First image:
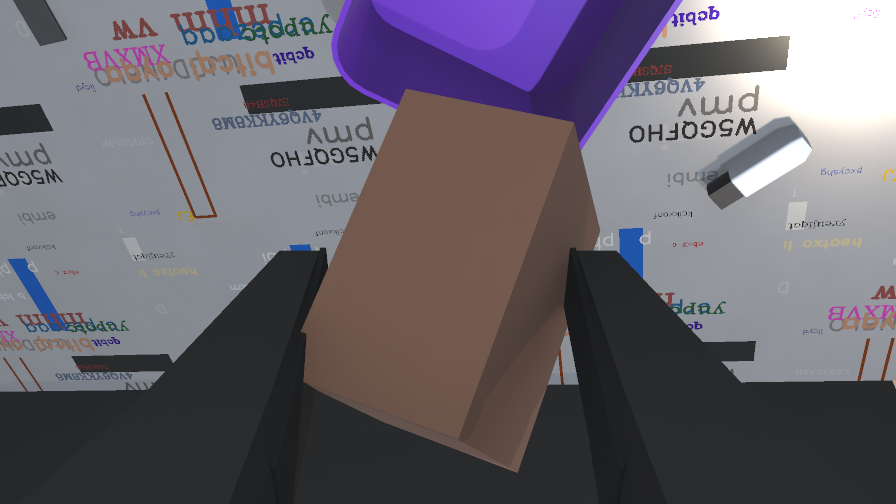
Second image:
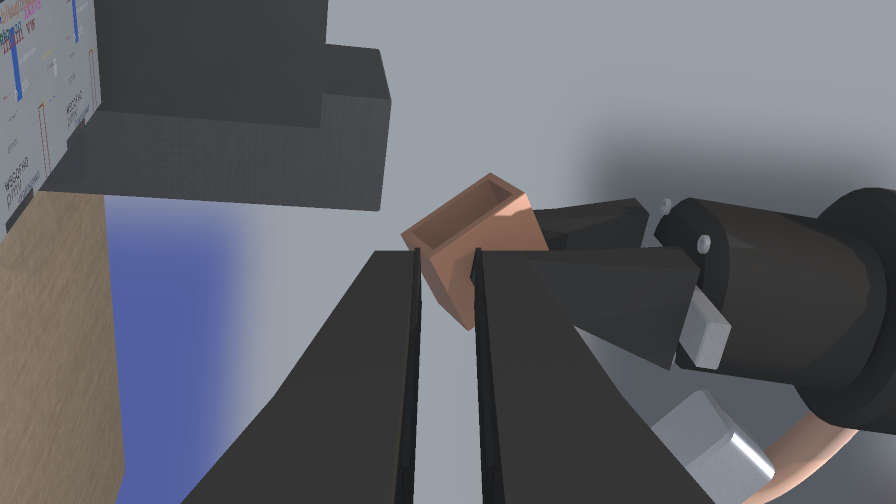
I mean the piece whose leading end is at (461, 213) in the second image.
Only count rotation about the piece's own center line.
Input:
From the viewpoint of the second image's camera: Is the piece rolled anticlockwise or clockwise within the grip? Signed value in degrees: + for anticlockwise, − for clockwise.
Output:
22
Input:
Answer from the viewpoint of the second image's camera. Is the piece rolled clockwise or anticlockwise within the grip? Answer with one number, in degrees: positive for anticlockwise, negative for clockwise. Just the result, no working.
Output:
22
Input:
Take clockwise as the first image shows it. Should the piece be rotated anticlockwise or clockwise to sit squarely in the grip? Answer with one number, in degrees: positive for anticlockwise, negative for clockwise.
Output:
22
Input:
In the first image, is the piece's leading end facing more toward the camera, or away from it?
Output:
away
